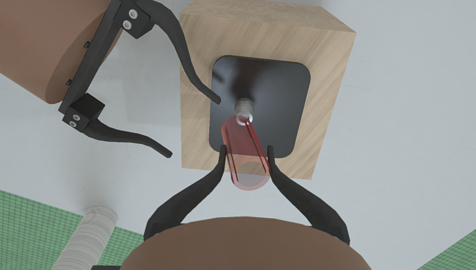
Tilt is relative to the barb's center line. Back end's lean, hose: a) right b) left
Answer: a
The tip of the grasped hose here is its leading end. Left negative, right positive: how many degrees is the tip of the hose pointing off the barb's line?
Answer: -10°
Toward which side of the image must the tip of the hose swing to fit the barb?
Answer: Right
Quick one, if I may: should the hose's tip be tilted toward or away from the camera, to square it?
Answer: Toward
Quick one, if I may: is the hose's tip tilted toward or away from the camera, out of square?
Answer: Away
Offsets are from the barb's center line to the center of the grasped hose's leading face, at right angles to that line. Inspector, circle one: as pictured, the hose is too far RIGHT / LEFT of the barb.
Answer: Left
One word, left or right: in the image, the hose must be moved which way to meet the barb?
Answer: right
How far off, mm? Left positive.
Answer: 5 mm
